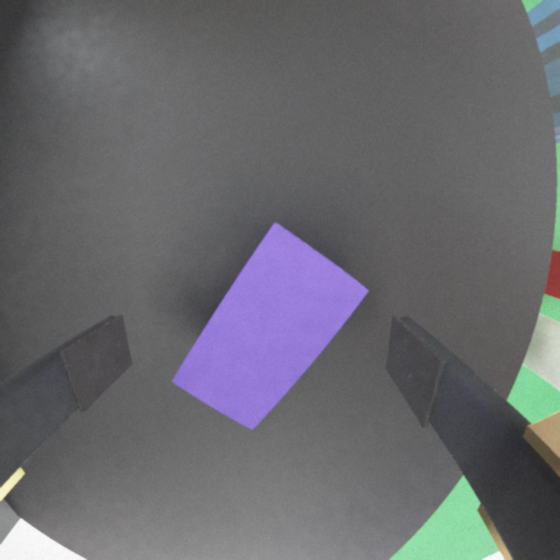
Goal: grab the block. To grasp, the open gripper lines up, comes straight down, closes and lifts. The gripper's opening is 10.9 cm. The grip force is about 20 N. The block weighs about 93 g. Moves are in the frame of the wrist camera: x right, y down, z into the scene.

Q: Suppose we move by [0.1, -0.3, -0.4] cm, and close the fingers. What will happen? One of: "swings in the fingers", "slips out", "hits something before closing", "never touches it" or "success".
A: success
